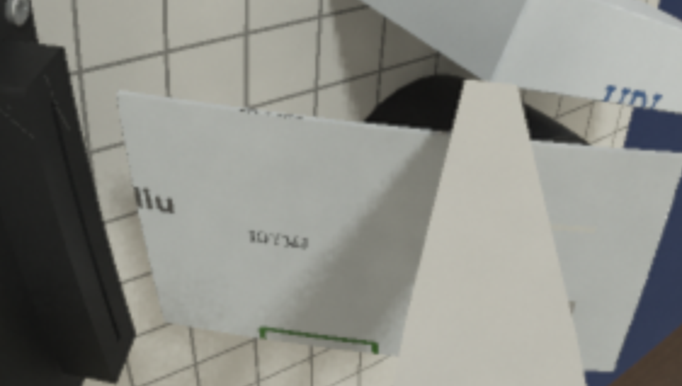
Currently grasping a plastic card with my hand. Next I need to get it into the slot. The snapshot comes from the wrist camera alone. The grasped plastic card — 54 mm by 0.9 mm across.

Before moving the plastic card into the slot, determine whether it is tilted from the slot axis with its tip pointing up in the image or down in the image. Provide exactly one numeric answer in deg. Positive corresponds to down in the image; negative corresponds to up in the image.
-2
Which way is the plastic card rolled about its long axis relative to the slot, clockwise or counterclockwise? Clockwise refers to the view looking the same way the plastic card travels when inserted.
counterclockwise
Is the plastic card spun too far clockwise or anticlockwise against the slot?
anticlockwise
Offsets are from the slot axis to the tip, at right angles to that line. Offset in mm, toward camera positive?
-2.7 mm
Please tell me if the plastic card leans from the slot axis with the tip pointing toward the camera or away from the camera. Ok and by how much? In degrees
toward, 1°
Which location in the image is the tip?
[140, 220]
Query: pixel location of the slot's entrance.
[86, 235]
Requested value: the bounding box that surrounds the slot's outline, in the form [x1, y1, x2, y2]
[51, 104, 119, 339]
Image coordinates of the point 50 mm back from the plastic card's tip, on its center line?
[431, 261]
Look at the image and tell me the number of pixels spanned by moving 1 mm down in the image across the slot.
5.8
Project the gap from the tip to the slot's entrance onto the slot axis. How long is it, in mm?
8.7 mm
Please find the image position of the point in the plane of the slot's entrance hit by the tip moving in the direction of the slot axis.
[95, 213]
